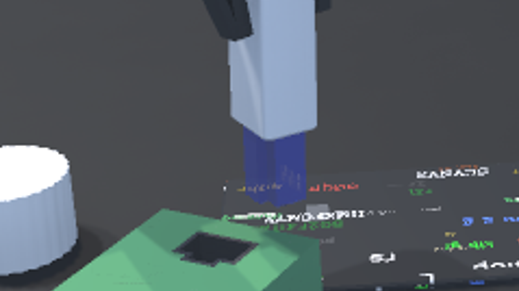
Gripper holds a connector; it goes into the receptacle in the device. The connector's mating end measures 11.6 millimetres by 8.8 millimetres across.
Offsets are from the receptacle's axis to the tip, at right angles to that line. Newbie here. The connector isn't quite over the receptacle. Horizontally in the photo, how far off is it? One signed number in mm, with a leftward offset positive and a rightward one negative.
-13 mm
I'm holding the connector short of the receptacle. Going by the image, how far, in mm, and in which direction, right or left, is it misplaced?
13 mm, right
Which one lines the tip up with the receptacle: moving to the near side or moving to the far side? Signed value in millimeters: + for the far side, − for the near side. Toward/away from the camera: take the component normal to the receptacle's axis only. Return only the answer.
-4
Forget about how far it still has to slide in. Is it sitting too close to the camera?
No
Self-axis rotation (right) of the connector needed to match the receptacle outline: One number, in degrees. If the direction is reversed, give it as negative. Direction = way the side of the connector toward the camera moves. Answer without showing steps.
+30
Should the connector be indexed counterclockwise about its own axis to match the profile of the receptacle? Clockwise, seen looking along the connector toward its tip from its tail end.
Yes
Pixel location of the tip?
(276, 192)
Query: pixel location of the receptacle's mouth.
(215, 247)
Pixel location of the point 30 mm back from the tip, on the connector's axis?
(272, 50)
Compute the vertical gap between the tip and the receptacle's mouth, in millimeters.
8 mm
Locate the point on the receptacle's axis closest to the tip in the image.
(212, 208)
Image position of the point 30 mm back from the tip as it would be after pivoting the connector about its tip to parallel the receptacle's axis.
(265, 50)
